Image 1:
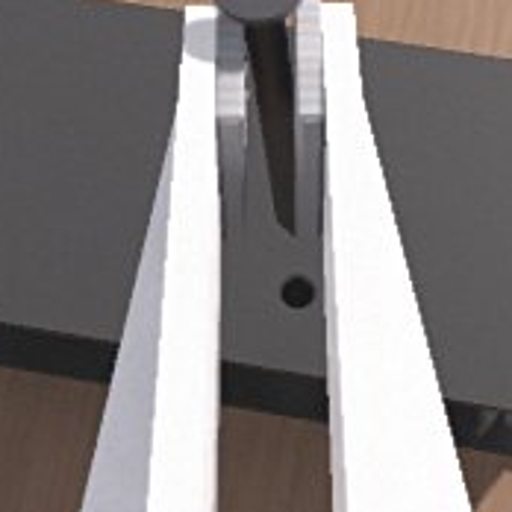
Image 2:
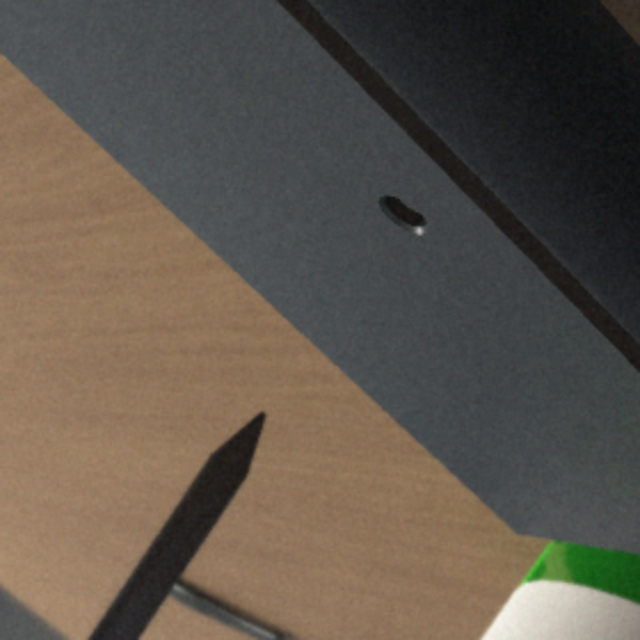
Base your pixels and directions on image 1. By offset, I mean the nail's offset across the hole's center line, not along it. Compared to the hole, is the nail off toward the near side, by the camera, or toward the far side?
Toward the near side, 1.6 mm.
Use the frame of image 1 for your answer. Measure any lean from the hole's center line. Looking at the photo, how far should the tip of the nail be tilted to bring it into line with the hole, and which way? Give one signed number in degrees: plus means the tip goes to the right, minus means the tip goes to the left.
-2°
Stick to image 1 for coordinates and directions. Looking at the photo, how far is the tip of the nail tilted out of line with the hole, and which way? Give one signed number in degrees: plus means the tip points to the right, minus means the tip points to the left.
2°
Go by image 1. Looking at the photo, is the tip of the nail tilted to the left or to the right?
To the right.
